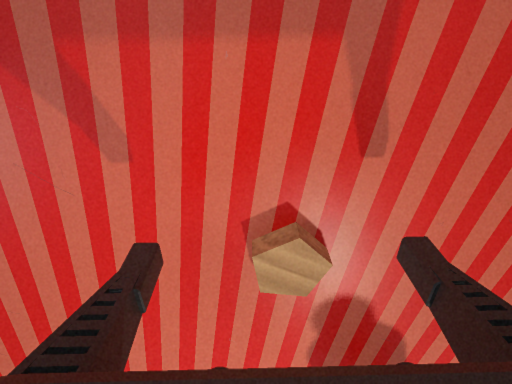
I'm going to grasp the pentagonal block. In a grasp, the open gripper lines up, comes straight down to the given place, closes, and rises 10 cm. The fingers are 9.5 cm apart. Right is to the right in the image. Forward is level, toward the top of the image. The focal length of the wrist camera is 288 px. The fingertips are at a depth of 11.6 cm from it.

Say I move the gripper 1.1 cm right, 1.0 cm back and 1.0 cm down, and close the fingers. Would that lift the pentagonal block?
No.

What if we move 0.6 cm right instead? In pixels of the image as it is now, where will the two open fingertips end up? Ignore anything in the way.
(176, 253) and (412, 247)
